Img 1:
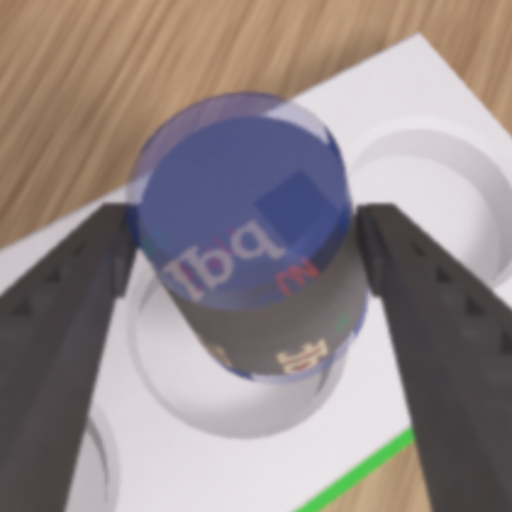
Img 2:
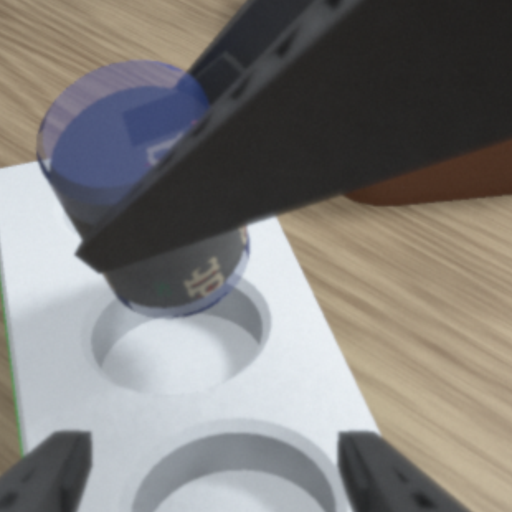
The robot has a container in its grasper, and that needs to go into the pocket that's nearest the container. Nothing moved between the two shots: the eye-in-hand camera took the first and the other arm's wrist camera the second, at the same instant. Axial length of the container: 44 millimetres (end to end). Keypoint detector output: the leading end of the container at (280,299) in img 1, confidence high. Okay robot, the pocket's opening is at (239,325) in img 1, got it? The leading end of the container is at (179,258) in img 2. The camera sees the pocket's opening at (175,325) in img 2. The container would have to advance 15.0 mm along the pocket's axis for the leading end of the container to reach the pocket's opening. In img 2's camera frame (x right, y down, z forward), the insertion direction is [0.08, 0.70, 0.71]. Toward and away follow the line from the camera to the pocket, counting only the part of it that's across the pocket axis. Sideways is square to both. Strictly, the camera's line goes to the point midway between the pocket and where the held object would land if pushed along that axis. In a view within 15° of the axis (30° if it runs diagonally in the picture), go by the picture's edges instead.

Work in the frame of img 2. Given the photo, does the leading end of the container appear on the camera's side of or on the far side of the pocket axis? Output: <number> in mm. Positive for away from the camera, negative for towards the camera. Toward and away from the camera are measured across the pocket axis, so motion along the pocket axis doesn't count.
4.0
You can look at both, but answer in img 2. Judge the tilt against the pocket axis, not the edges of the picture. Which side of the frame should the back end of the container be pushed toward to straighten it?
Right
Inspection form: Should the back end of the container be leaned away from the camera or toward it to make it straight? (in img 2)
The back end should be leaned 17° away from the camera.
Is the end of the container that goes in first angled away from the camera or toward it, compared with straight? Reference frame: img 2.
away
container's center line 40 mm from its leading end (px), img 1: (236,192)
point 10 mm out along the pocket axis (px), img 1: (248,305)
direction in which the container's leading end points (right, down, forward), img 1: [0.18, 0.52, 0.84]
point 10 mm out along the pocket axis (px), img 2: (170,290)
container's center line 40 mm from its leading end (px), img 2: (124,136)
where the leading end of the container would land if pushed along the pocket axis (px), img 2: (186,311)
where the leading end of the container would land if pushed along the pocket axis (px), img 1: (265,329)
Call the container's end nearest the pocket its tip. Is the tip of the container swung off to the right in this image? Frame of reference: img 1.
Yes.
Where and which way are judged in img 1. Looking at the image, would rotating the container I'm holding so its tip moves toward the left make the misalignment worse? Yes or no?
No
